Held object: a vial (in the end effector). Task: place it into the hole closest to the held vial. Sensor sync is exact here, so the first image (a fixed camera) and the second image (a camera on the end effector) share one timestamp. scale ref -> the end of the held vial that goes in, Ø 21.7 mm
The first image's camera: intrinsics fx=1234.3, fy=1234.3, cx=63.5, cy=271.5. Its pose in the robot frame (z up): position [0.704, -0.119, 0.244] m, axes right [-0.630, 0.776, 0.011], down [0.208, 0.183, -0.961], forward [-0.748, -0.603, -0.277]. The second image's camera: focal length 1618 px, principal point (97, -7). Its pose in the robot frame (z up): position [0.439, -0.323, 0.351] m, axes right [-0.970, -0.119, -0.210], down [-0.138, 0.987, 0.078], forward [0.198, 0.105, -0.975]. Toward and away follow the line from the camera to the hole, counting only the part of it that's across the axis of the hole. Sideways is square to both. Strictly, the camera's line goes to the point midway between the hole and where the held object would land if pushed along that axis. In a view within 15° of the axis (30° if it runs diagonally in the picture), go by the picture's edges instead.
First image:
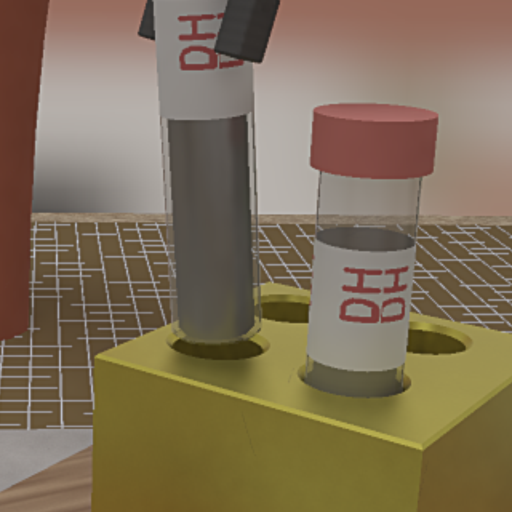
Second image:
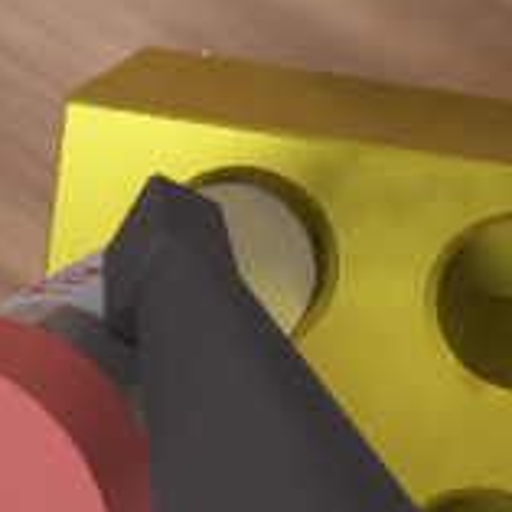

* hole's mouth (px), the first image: (217, 342)
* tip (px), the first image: (216, 331)
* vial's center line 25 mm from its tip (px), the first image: (212, 232)
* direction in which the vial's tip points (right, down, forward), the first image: [0.08, 0.96, 0.29]
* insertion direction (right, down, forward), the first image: [-0.01, 0.96, 0.28]
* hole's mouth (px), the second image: (241, 260)
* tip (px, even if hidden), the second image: (231, 266)
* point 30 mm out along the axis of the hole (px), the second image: (208, 324)
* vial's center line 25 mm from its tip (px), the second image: (191, 303)
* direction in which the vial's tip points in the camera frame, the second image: [0.26, -0.01, 0.96]
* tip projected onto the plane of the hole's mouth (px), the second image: (234, 260)
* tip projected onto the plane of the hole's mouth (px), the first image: (216, 343)
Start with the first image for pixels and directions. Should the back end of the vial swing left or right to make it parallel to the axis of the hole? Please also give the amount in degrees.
5 degrees right
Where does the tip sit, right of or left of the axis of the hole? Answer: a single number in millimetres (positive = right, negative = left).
0
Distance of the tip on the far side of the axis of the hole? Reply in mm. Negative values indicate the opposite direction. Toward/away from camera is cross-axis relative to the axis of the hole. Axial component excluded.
-1
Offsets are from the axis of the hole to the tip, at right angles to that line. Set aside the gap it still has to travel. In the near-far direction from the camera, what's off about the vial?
It's too near the camera.
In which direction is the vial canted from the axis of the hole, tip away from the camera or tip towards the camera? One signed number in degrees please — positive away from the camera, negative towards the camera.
+1
